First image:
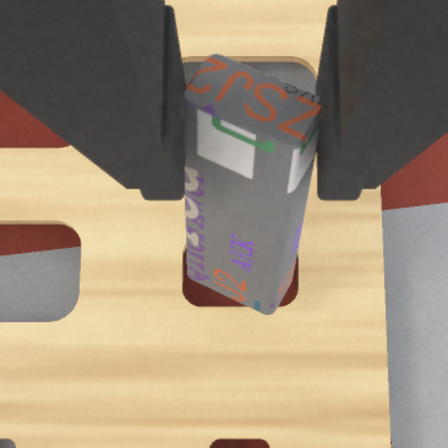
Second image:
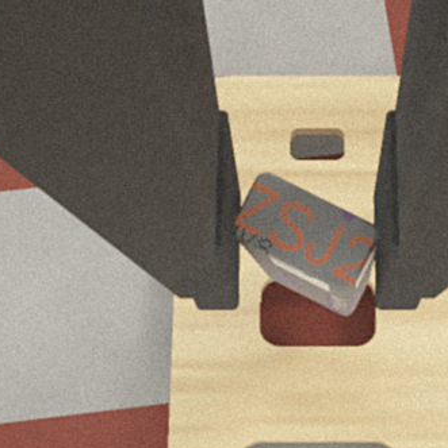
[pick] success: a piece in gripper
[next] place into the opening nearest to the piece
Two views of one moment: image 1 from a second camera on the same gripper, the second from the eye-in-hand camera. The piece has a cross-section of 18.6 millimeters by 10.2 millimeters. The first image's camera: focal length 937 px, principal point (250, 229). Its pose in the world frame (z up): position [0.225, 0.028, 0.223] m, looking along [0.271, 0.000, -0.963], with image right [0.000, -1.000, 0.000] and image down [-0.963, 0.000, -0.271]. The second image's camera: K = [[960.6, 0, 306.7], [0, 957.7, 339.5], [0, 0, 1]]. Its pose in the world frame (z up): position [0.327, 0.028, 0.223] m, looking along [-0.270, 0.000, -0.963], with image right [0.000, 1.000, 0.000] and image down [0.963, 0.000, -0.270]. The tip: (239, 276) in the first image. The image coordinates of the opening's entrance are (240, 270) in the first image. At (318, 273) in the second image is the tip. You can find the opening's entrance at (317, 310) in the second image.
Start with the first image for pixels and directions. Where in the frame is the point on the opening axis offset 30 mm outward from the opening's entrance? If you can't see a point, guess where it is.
(238, 230)
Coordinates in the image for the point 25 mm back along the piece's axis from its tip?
(244, 209)
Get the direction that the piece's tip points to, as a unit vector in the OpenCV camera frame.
[-0.04, 0.49, 0.87]
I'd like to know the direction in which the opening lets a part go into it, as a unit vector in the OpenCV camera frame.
[0.00, 0.27, 0.96]
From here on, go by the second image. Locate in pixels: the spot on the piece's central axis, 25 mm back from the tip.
(313, 257)
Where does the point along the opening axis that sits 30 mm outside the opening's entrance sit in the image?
(319, 258)
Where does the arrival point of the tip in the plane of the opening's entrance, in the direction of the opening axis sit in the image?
(317, 292)
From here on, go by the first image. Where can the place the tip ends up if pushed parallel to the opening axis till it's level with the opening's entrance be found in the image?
(240, 289)
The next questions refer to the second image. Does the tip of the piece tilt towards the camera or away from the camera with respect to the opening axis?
away
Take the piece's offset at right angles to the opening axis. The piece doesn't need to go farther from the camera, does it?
No, it doesn't.
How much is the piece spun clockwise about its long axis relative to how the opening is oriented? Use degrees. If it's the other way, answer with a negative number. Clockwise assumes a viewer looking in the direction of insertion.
27
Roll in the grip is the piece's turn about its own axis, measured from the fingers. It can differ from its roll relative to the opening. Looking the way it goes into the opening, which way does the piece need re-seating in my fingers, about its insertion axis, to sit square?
Counterclockwise
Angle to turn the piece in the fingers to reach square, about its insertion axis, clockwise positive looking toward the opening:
-27°
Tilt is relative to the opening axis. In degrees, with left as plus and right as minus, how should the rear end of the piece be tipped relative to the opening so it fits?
-2°
